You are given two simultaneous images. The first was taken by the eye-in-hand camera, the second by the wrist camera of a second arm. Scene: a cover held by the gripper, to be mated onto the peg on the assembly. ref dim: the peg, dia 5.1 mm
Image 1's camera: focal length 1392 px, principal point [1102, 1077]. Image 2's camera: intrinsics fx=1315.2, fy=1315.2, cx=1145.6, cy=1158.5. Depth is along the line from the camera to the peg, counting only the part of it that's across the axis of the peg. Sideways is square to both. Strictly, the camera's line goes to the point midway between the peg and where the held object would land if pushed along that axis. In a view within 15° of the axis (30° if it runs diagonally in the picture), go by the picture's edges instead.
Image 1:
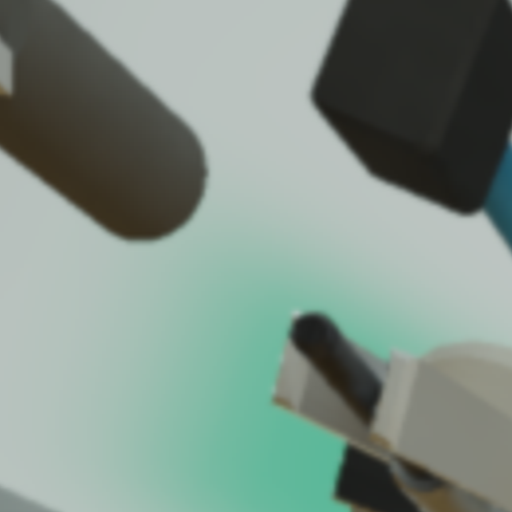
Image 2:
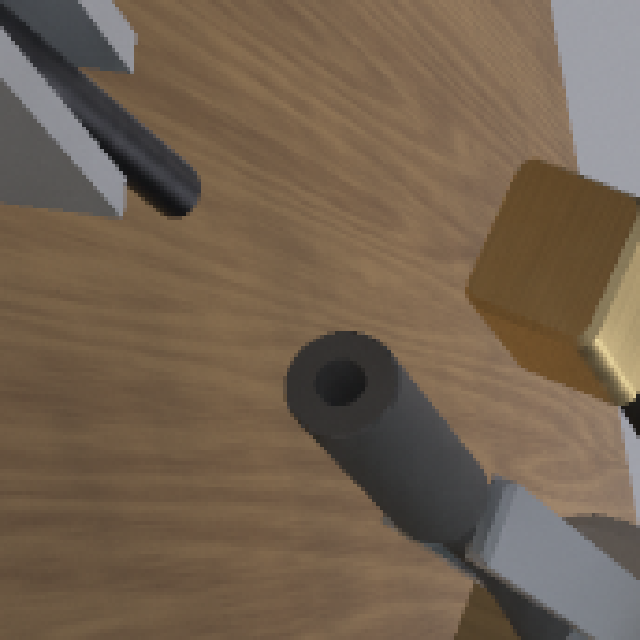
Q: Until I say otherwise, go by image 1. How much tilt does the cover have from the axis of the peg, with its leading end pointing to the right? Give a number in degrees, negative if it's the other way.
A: 8.5
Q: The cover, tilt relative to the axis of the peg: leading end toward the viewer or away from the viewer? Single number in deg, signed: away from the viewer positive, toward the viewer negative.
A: -7.4
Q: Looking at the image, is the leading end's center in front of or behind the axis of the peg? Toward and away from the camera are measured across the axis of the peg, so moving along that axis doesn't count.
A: Behind
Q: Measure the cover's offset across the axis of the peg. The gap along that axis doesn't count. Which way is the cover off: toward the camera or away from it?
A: Away from the camera, 5.8 mm.
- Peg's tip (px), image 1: [310, 329]
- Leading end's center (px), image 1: [147, 178]
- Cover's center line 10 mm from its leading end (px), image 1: [56, 100]
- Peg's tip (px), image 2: [182, 195]
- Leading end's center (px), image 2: [340, 382]
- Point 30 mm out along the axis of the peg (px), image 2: [396, 371]
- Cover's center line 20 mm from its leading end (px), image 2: [441, 498]
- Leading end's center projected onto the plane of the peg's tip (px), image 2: [190, 268]
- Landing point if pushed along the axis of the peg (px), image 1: [254, 300]
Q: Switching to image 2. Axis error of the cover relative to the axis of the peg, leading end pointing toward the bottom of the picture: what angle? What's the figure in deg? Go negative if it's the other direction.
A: -10.8
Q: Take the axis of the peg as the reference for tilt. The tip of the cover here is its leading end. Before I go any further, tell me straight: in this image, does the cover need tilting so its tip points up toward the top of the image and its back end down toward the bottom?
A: No
